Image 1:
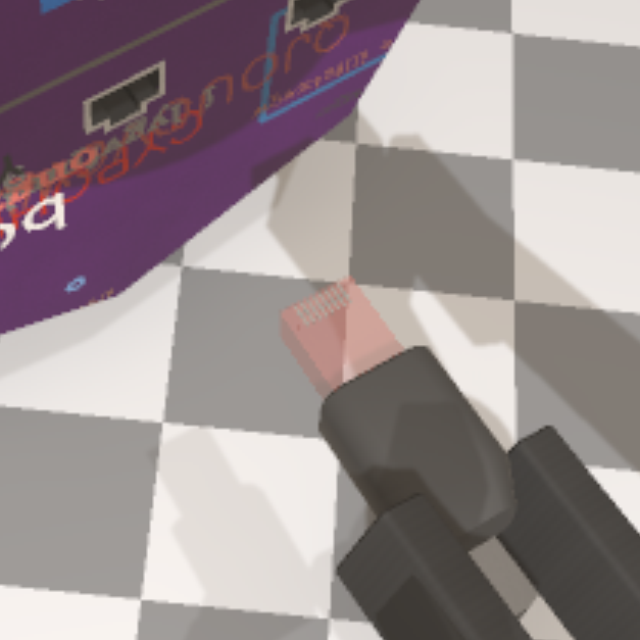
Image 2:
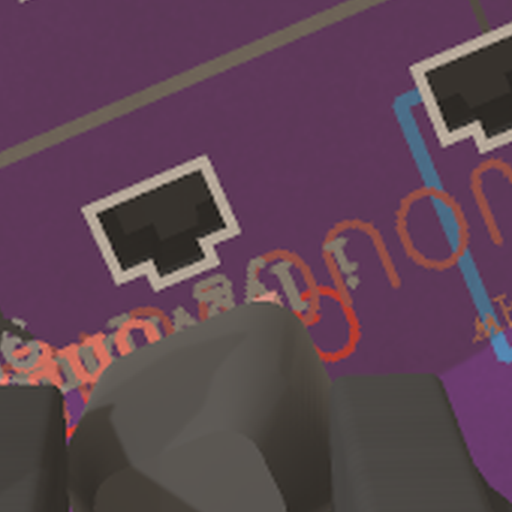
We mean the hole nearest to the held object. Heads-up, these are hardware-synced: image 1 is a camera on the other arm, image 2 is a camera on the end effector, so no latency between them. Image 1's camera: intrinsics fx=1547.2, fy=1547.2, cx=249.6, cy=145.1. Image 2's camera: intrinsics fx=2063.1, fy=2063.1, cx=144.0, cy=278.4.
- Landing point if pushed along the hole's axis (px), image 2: (218, 224)
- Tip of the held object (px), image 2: (229, 351)
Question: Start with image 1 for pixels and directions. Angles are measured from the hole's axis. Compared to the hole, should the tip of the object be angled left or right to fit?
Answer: Left.
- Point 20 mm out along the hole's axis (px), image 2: (160, 273)
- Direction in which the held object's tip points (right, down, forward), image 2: [0.10, -0.23, 0.97]
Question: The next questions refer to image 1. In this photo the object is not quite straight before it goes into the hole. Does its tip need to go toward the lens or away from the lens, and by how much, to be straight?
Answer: Toward the lens, 6°
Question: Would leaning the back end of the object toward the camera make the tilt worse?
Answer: Yes
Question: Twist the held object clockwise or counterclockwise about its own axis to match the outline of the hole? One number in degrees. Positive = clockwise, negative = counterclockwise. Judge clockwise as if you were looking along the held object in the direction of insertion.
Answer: 2
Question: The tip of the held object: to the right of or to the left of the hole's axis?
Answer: Right
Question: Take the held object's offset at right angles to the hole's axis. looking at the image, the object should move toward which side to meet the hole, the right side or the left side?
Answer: the left side
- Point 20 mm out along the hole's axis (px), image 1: (197, 195)
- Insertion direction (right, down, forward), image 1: [-0.56, -0.72, 0.42]
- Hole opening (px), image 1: (124, 97)
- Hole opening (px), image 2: (161, 220)
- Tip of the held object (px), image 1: (313, 304)
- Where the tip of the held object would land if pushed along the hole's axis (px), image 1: (154, 93)
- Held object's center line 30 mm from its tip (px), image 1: (434, 475)
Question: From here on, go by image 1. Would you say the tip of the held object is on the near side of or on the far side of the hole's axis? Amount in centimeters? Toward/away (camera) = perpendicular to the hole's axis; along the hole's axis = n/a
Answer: Far side, 0.4 cm
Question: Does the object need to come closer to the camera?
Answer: Yes.
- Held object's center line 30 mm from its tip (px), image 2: (201, 464)
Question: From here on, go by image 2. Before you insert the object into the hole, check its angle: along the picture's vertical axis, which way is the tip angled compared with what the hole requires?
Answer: Down
